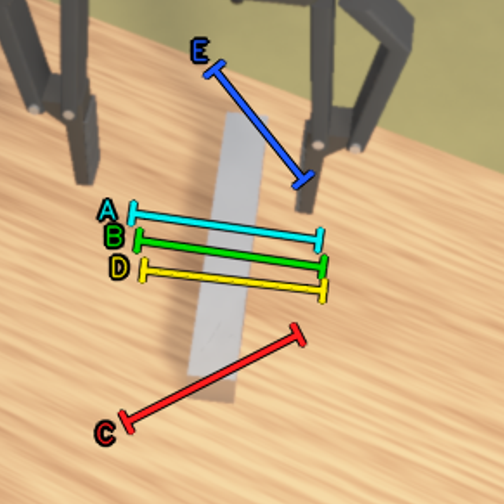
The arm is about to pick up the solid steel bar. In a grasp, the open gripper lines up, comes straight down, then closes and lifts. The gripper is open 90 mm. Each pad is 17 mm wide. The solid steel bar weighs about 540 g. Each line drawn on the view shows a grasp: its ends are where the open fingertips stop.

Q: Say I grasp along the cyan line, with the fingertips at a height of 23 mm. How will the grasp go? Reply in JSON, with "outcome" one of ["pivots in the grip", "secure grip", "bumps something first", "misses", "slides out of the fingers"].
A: {"outcome": "misses"}
